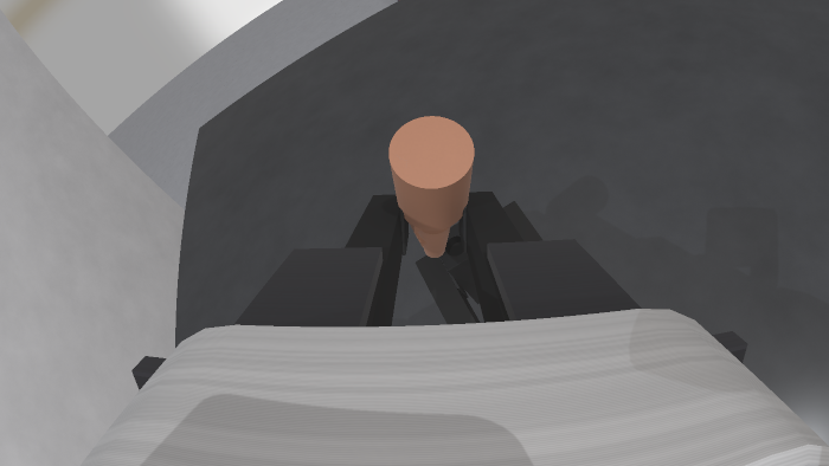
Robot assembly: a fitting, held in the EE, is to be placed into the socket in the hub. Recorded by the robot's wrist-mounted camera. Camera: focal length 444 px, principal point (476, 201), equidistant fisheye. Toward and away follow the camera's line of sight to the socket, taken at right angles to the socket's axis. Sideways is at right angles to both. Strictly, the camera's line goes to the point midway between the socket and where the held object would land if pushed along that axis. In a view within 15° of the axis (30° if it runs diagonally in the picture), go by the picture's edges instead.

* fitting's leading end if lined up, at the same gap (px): (454, 244)

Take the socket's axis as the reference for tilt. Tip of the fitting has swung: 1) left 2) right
1

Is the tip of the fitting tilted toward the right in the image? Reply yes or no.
no
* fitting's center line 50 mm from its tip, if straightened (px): (391, 196)
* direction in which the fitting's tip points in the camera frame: [-0.07, 0.43, 0.90]
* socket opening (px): (455, 246)

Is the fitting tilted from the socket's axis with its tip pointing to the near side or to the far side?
far side

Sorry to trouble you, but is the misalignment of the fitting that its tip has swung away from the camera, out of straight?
Yes
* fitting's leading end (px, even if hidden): (434, 248)
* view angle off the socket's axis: 31°
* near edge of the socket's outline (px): (461, 253)
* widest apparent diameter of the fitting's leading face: 20 px
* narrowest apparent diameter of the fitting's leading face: 19 px

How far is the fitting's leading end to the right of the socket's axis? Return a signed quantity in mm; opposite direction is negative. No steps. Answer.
-8.9

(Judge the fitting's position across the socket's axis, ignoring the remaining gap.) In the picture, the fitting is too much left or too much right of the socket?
Too much left
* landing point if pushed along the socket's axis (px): (435, 249)
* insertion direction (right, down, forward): [0.27, 0.50, 0.82]
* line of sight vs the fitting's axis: 19°
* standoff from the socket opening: 1.9 mm
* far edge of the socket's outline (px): (449, 238)
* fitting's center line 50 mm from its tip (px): (433, 205)
